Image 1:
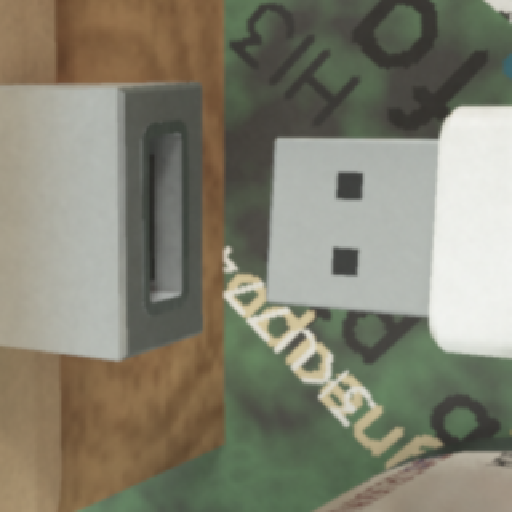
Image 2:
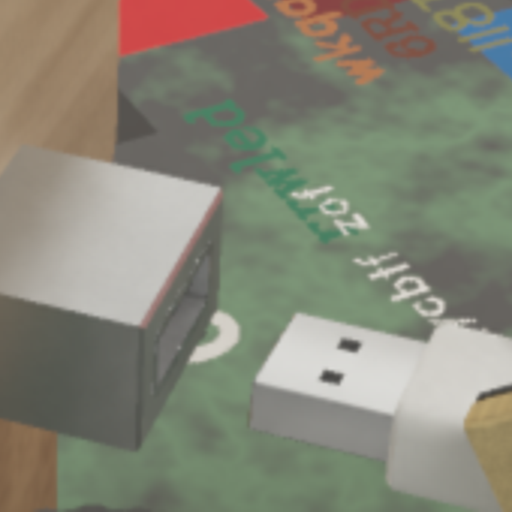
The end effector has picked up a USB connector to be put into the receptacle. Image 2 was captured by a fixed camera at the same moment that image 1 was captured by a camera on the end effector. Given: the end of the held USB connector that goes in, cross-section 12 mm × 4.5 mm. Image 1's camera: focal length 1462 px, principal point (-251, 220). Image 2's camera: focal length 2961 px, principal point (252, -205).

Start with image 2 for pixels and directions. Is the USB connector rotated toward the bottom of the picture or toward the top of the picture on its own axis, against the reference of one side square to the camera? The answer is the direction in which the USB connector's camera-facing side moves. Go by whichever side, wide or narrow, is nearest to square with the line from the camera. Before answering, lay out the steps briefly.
Across its leading end, its midline runs from (269, 393) to (273, 345)
Square to the camera, that would run from (265, 396) to (277, 342)
So it's rolled about 32° toward the bottom of the picture
Answer: down
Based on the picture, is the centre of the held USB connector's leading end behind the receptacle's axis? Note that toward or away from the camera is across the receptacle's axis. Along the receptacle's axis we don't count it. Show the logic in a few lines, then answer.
Image 2: leading end at (271, 369), receptacle at (183, 318)
Image 1: leading end at (281, 220), receptacle at (165, 217)
Let g be the gap along the axis, d the offset away from image 2's camera, and s the offset downward in image 2
s ≈ 2.4 mm
In image 2 it looks 7.9 mm out along the axis: 0.97 g + 0.24 d = 7.9
In image 1 it looks -0.2 mm across the axis (down is positive): -0.85 d + 0.53 s = -0.2
Solving: g = 7.7 mm, d = 1.7 mm
Answer: yes
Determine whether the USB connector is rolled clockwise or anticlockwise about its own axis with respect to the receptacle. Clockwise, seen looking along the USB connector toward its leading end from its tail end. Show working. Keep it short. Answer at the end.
Across its leading end, its midline runs from (269, 393) to (273, 345)
Matched to the receptacle, that would run from (270, 391) to (272, 347)
So it's rolled about 7° clockwise
Answer: clockwise
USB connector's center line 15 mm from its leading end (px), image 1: (501, 231)
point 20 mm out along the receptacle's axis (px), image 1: (442, 231)
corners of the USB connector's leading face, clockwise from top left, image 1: (273, 136), (299, 140), (290, 301), (263, 302)
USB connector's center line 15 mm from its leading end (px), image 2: (449, 411)
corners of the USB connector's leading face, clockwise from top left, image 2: (294, 310), (290, 357), (246, 430), (251, 381)
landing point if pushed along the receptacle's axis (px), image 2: (181, 348)
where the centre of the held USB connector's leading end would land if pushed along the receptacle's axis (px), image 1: (184, 215)
